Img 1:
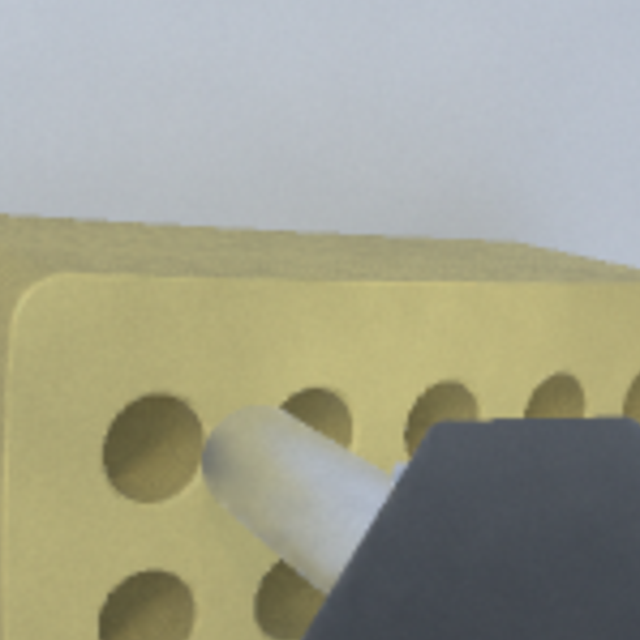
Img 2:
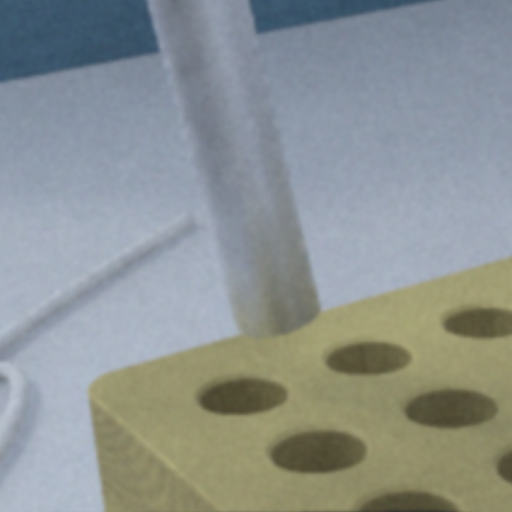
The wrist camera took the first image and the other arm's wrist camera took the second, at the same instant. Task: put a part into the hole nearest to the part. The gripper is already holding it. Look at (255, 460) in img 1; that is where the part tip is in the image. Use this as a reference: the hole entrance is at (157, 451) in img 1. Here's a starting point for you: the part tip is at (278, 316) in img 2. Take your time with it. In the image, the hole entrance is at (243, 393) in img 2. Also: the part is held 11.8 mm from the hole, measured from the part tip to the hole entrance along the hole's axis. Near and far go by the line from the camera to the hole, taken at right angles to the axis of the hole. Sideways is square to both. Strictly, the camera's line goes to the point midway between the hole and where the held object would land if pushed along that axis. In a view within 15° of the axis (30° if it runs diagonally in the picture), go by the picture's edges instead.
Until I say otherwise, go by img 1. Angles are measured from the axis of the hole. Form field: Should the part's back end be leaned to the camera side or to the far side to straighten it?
The back end should be leaned 9° to the far side.
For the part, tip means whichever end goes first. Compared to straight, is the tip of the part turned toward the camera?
No
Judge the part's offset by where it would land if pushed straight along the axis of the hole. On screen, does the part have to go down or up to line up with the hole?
Down
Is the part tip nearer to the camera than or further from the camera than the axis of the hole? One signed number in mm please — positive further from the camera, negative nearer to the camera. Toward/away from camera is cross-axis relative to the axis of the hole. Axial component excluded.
6.8
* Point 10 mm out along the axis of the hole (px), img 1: (190, 473)
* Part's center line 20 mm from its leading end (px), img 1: (317, 505)
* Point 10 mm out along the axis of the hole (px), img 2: (239, 341)
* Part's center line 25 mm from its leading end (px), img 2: (245, 187)
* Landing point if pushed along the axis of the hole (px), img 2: (282, 376)
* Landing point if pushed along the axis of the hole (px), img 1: (213, 436)
